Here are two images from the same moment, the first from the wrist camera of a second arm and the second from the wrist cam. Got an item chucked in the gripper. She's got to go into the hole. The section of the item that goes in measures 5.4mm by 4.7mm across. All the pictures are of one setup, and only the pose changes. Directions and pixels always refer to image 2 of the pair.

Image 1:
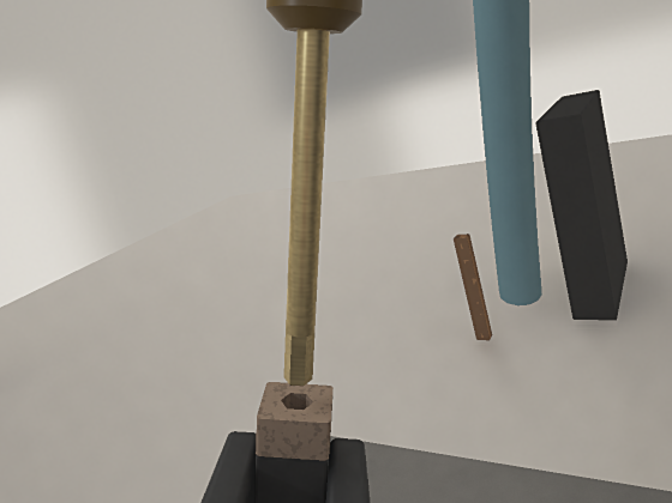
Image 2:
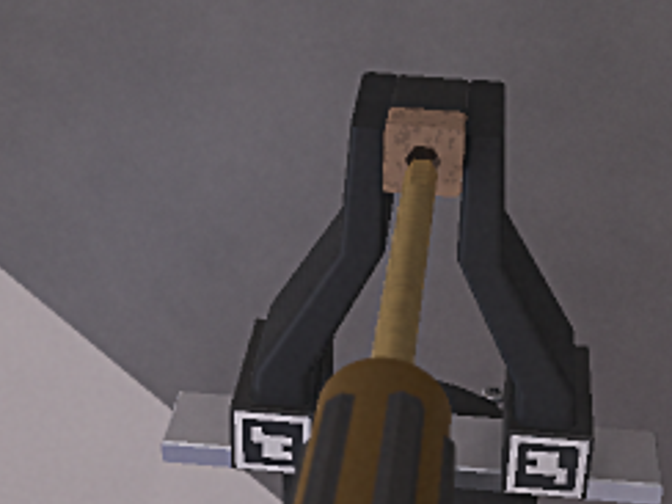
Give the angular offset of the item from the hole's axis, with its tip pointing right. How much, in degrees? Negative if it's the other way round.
0
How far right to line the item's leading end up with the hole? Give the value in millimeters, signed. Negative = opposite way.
0.0
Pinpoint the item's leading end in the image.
(421, 171)
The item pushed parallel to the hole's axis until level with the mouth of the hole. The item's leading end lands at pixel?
(423, 160)
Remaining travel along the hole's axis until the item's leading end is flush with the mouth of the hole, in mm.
4.3 mm

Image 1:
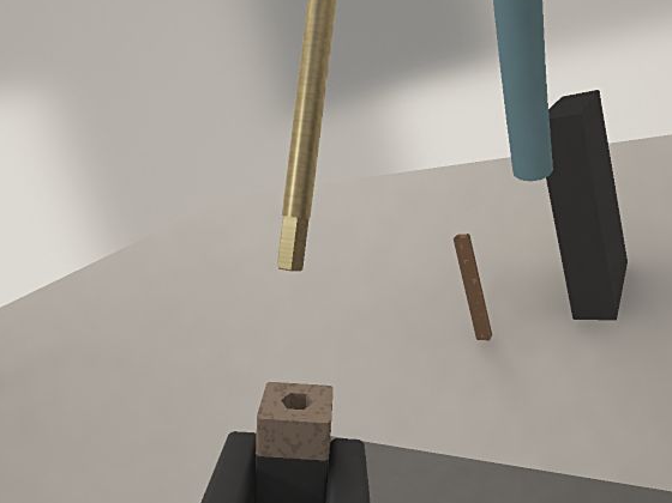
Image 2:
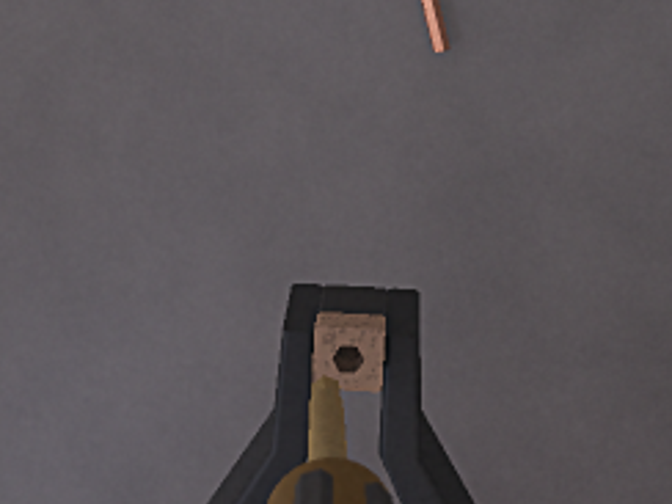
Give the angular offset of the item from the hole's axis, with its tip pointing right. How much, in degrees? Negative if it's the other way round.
-3
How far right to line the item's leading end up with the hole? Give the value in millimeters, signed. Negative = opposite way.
3.2
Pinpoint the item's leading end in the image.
(326, 390)
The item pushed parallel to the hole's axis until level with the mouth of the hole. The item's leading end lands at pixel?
(334, 335)
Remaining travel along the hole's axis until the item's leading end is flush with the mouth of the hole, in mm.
24.5 mm

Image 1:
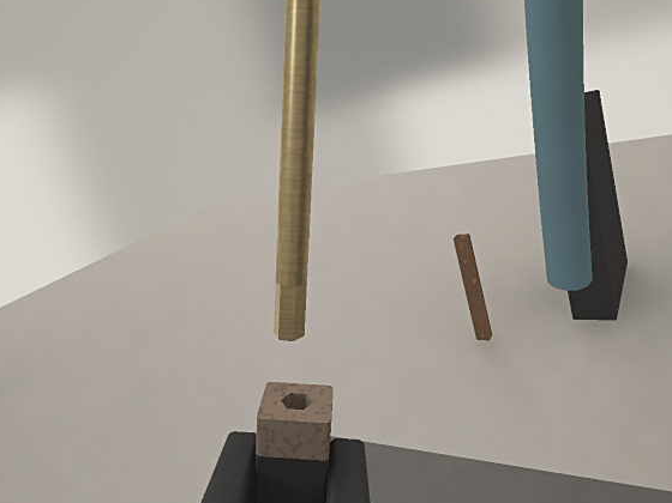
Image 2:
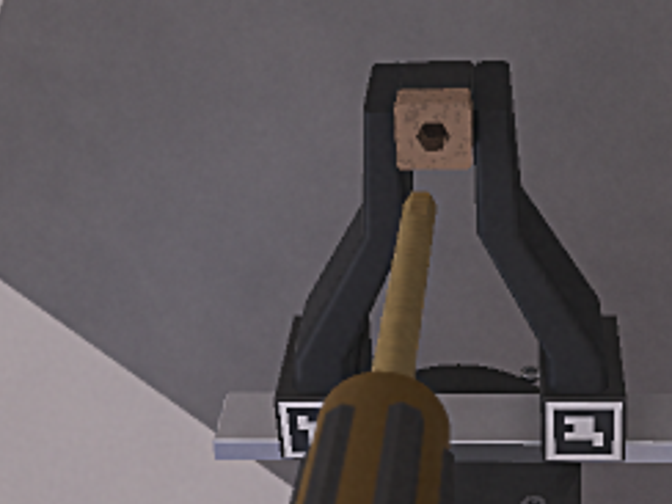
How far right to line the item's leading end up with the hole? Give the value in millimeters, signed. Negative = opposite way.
0.4
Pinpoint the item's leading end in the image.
(420, 203)
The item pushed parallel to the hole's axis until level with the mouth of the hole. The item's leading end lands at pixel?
(426, 165)
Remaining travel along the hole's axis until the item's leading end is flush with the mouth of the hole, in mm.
15.9 mm

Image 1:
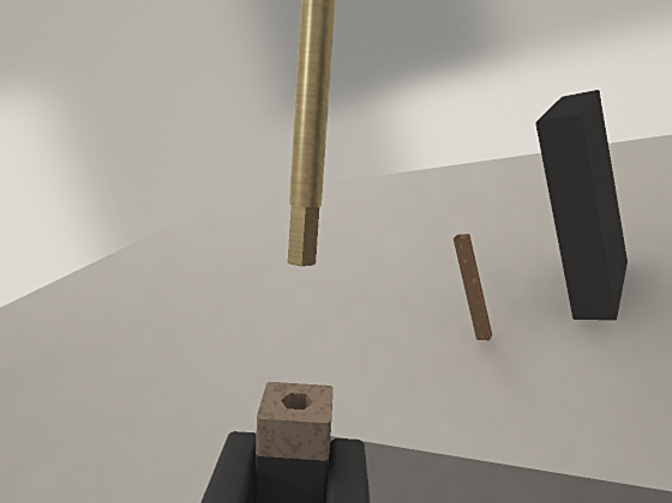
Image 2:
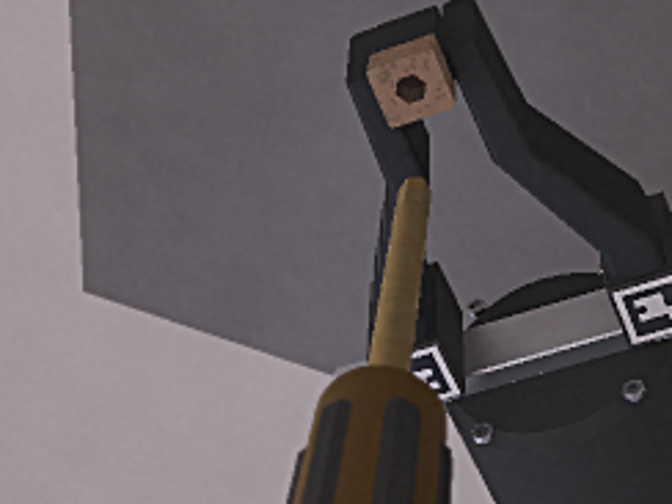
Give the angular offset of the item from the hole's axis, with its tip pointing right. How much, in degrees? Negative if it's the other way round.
1
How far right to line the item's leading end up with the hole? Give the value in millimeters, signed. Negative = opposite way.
-2.9
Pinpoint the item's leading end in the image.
(415, 190)
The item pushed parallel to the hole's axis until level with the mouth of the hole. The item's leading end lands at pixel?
(423, 115)
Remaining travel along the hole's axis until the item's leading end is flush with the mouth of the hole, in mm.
29.4 mm

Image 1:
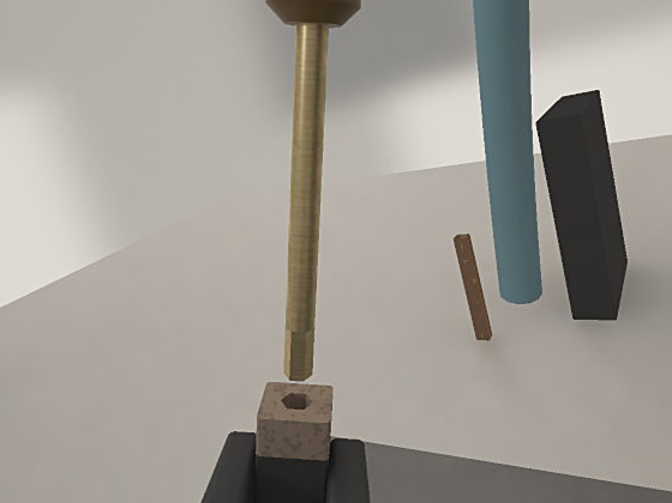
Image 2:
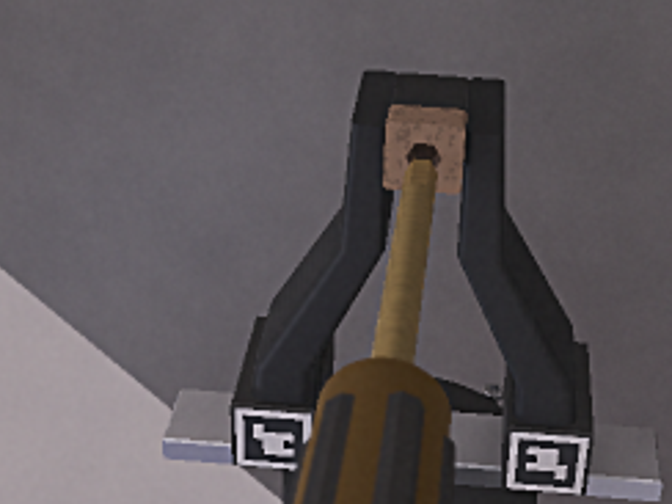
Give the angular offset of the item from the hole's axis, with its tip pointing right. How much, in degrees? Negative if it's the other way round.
0
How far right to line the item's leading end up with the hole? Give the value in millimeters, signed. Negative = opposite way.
0.0
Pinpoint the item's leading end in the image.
(421, 171)
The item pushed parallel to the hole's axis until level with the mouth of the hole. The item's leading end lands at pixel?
(423, 158)
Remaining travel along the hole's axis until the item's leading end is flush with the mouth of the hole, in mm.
5.3 mm

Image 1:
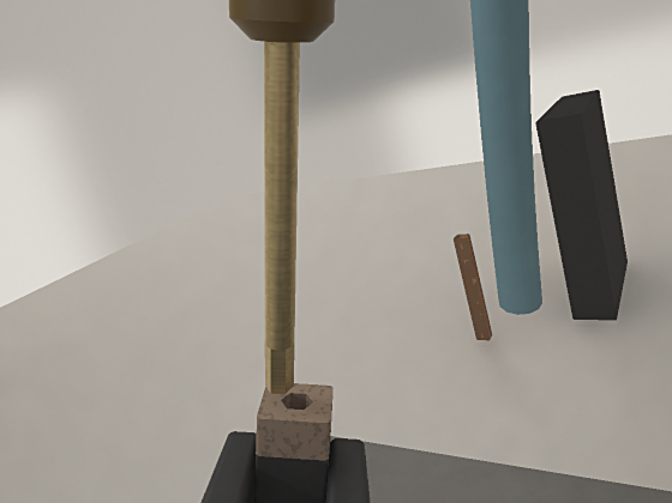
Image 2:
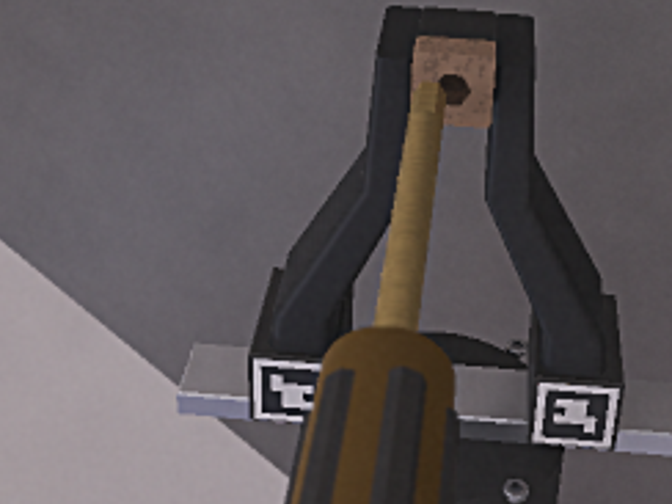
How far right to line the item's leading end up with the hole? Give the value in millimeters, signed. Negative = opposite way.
3.4
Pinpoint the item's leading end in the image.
(430, 93)
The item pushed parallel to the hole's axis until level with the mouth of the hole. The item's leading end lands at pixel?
(431, 87)
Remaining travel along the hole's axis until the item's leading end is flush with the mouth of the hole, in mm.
2.7 mm
